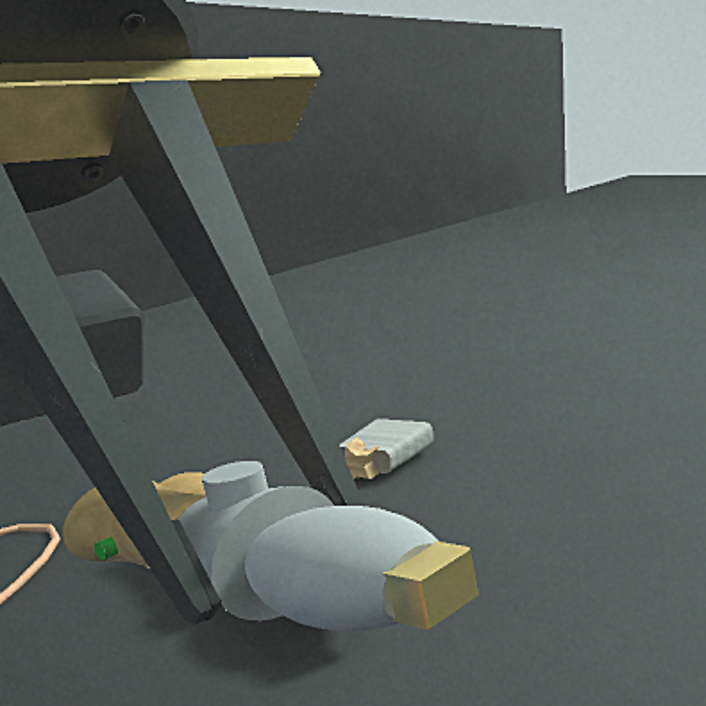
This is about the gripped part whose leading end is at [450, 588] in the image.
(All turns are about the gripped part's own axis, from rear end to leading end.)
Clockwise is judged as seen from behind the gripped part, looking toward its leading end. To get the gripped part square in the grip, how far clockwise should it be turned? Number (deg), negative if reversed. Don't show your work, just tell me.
-5
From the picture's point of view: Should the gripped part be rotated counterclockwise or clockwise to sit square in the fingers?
Clockwise
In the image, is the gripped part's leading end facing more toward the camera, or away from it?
Toward
